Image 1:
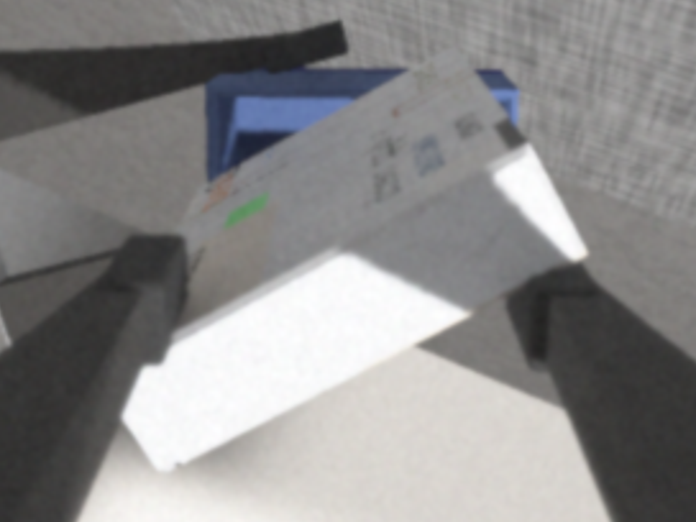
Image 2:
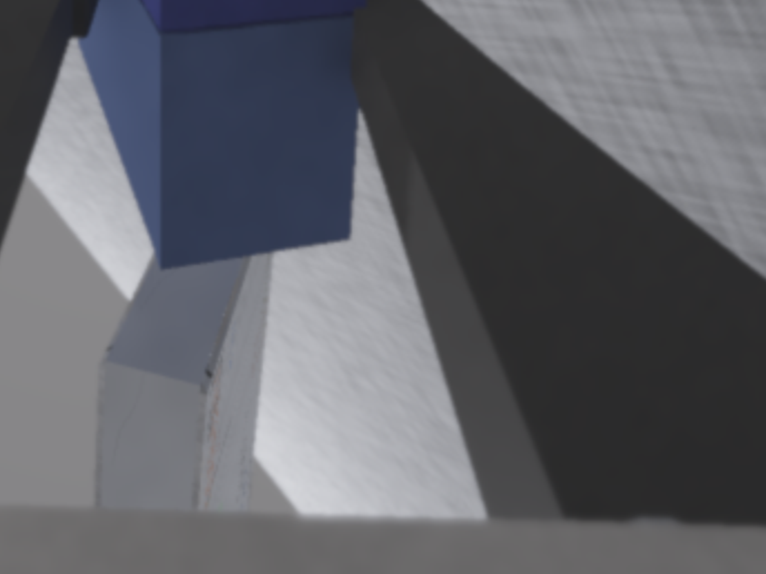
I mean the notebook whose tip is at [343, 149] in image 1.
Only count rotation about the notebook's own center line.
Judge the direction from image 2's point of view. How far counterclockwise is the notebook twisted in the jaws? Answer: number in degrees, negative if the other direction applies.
-30
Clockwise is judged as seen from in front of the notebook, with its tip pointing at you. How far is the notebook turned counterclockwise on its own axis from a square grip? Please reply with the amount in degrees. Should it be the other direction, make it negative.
-30
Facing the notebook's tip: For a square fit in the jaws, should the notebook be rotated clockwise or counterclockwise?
counterclockwise
